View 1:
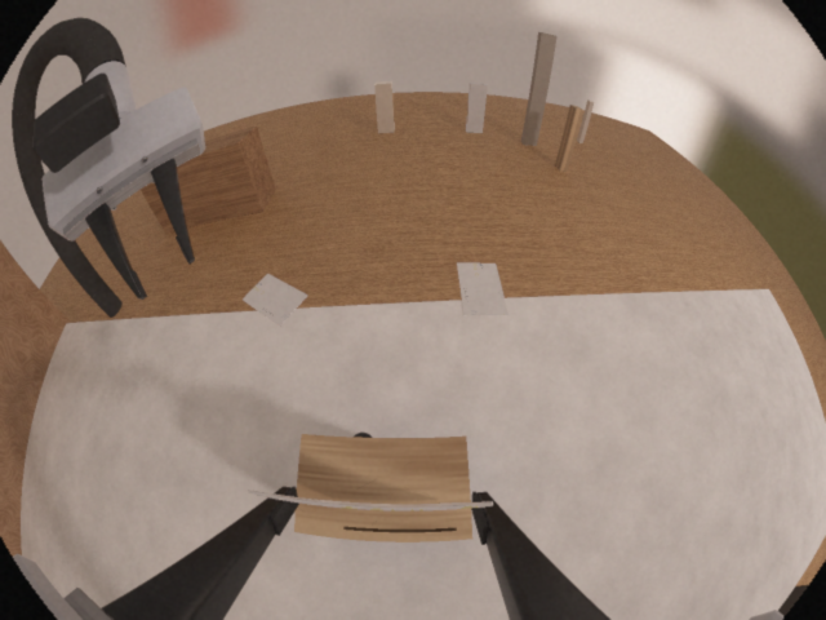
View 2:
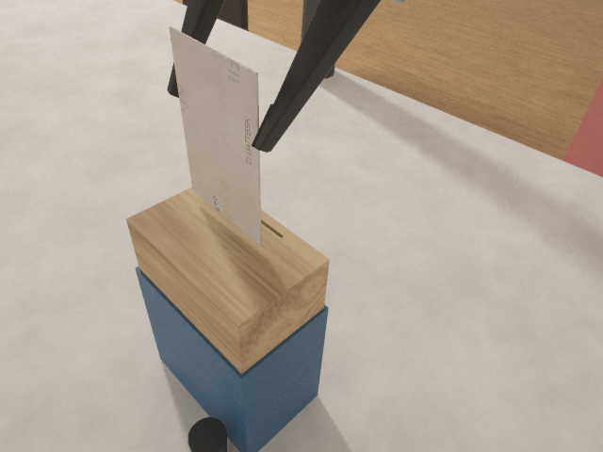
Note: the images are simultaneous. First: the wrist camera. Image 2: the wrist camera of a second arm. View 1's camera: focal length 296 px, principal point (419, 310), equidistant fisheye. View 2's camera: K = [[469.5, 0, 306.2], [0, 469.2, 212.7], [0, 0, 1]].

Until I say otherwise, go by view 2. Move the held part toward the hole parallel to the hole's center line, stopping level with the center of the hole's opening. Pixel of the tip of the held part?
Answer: (225, 222)
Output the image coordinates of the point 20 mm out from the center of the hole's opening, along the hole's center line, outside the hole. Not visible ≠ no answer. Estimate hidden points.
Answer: (245, 179)
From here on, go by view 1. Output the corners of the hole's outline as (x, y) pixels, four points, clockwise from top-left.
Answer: (344, 526), (455, 527), (455, 530), (344, 529)
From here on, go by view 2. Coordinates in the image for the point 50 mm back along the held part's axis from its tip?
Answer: (217, 129)
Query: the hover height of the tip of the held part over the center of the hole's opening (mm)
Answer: 4.1 mm
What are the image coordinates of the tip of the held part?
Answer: (225, 215)
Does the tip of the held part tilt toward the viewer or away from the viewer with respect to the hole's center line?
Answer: Away
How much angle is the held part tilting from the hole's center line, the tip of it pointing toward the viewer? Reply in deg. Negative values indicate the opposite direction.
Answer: -2
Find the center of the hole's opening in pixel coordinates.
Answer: (246, 210)
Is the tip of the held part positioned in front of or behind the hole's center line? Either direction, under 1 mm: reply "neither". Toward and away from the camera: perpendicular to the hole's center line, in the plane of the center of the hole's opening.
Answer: In front
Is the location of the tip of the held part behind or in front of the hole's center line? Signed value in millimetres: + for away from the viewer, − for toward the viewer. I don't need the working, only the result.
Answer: -8.2
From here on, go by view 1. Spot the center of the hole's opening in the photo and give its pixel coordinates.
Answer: (399, 530)
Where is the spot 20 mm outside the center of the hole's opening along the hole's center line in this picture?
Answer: (396, 535)
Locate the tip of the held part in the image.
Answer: (398, 505)
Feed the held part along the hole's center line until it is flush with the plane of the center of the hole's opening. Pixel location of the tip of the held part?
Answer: (398, 504)
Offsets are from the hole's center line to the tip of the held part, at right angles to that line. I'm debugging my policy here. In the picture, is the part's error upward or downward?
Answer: Upward
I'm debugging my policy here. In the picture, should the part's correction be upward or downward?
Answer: Downward
